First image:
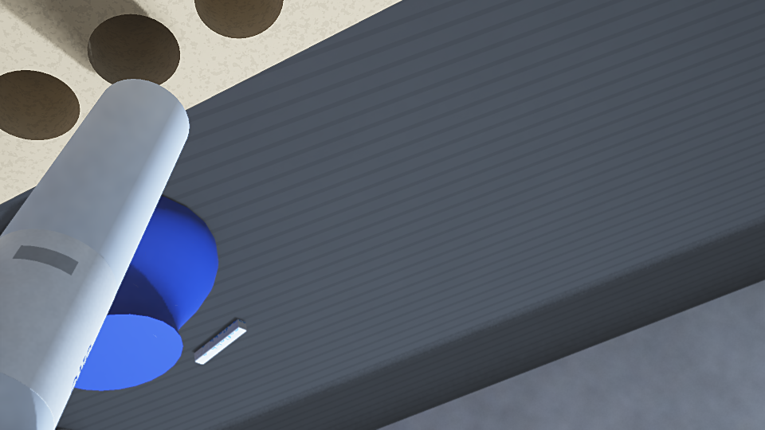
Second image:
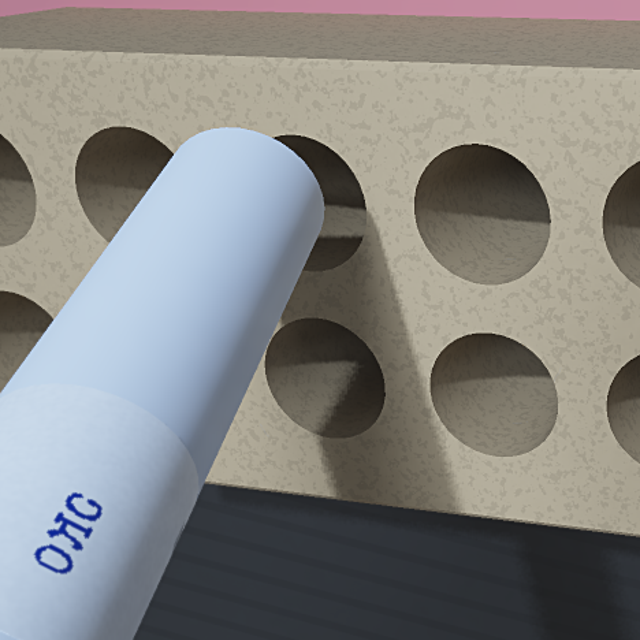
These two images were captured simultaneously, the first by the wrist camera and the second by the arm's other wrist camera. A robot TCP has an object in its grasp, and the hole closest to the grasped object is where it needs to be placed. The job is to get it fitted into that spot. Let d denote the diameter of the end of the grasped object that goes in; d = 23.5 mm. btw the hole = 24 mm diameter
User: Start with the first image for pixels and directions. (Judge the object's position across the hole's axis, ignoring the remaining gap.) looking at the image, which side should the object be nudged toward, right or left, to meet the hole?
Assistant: left
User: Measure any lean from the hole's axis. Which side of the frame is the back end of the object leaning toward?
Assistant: Left
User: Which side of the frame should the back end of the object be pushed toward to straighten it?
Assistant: Right
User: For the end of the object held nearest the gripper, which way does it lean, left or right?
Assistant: left
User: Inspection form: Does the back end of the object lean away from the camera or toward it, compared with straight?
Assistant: The back end leans 6° toward the camera.
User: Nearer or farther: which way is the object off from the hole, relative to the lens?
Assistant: Farther
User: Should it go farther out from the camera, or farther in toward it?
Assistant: Farther in toward the camera, 7 mm.
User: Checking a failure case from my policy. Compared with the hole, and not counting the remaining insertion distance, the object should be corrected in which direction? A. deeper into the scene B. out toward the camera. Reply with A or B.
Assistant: B
